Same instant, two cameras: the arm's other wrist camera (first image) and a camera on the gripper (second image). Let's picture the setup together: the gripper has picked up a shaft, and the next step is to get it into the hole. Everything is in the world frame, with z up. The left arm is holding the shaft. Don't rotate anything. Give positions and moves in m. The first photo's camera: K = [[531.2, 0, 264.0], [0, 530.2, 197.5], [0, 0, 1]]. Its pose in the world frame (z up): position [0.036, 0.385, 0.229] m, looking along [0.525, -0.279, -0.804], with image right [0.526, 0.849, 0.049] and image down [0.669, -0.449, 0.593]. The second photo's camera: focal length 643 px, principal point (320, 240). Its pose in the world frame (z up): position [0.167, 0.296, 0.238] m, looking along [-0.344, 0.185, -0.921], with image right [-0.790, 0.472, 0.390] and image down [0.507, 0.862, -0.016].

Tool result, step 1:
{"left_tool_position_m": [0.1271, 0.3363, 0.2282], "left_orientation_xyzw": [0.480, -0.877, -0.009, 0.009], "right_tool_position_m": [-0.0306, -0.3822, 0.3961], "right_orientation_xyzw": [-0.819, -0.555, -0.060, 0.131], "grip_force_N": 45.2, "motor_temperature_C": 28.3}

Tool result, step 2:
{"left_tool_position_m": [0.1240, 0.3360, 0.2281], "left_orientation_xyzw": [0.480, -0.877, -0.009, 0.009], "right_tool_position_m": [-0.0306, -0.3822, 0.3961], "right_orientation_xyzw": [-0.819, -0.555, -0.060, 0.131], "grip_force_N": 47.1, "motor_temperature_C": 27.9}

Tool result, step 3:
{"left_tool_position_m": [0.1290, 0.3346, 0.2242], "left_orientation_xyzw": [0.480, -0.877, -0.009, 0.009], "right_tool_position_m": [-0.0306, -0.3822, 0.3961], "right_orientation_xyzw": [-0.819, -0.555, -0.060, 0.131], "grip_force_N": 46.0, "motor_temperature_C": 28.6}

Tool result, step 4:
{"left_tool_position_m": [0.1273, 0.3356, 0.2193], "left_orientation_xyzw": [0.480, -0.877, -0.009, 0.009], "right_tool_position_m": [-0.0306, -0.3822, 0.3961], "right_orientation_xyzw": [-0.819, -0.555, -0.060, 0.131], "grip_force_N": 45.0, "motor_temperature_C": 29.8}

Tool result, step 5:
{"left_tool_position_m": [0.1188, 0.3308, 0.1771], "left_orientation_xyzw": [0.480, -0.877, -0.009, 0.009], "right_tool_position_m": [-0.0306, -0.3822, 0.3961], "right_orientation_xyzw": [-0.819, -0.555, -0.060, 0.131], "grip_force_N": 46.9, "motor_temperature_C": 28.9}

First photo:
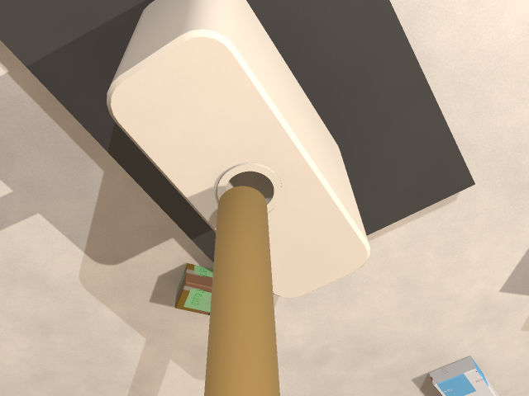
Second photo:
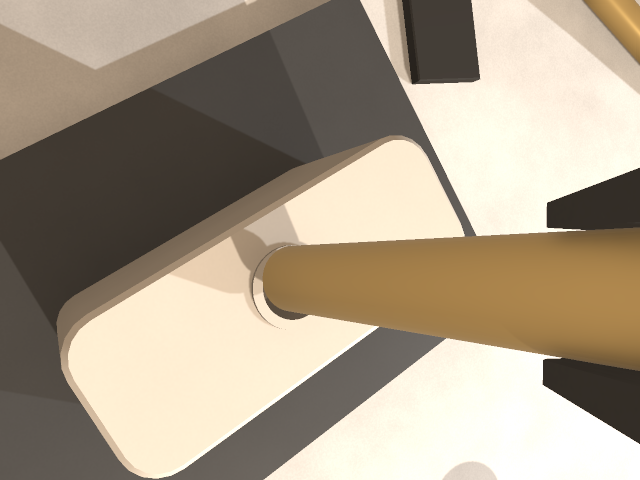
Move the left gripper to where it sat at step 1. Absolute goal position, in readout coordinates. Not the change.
[0.1271, 0.3363, 0.2282]
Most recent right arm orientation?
[-0.819, -0.555, -0.060, 0.131]
